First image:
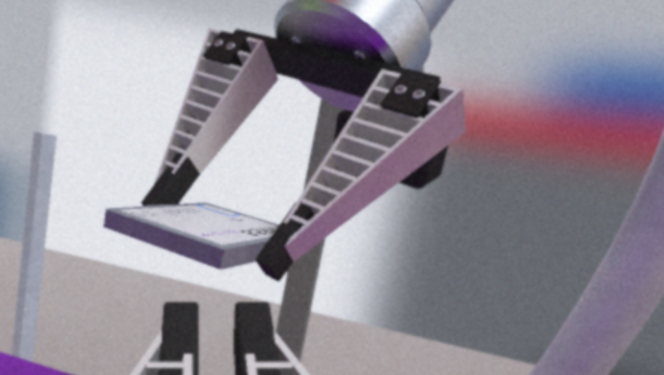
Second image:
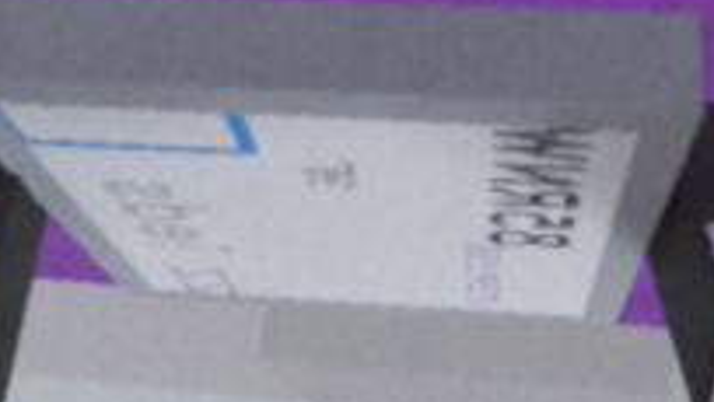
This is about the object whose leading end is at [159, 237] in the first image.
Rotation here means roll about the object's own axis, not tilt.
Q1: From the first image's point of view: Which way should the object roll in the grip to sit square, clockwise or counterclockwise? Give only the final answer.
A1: clockwise
